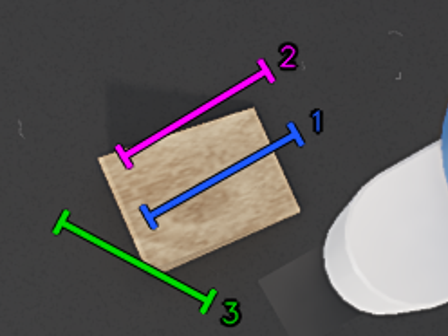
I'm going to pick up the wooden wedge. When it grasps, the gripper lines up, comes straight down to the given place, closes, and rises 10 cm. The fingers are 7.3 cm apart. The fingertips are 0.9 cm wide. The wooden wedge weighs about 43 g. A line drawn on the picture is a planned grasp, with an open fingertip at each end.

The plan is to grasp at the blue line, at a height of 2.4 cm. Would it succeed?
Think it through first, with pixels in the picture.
Open fingertips: [148, 217] and [295, 134]
Way in: a finger hits the wooden wedge at [128, 215].
Answer: No
